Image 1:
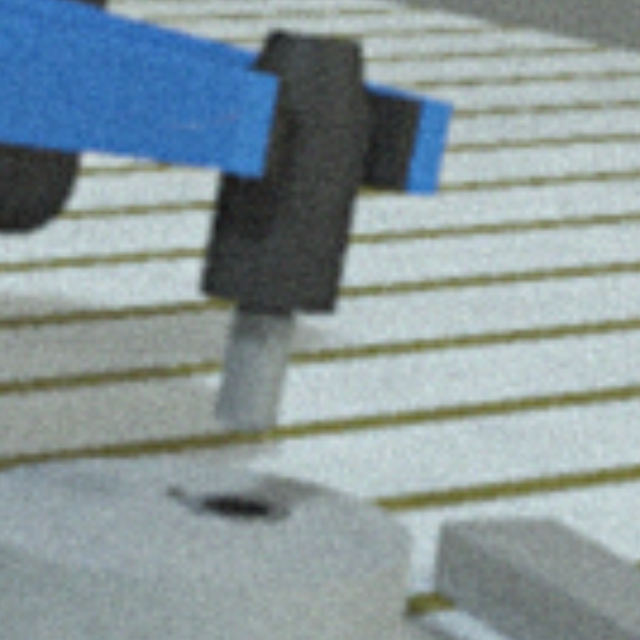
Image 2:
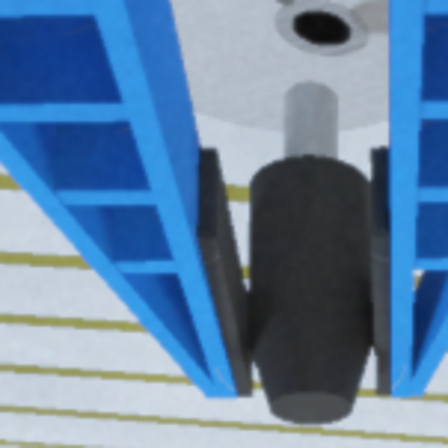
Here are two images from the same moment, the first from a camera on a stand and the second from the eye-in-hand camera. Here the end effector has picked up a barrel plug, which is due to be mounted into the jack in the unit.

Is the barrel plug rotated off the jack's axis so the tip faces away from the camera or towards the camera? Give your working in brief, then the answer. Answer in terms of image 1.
If it were straight, the barrel plug would be seen about 76° from end-on
It's seen about 84° from end-on
Its rear end leans 84 - 76 = 8° away from the camera, so its tip points towards the camera
Answer: towards
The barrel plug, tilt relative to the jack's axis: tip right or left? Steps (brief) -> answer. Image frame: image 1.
Tip at (243, 428)
30 mm back along its center line: (306, 83)
If it were straight, that would be at (281, 84)
The difference has a component of 25.0 px right
At about 11.95 px/mm, that's 25.0 / 11.95 = 2.1 mm
Its rear end leans asin(2.1 / 30) = 4° that way, so its tip points left
Answer: left
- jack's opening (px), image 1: (236, 507)
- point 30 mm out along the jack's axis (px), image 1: (274, 169)
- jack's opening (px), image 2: (321, 28)
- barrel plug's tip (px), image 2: (310, 92)
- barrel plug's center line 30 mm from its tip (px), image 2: (311, 368)
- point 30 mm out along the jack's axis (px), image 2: (282, 304)
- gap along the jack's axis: 7.2 mm
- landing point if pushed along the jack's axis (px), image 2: (319, 28)
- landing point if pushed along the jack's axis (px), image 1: (234, 507)
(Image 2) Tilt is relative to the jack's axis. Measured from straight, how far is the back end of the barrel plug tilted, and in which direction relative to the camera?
5°, toward the camera
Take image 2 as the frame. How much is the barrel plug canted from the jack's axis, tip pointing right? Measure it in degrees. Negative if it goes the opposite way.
-7
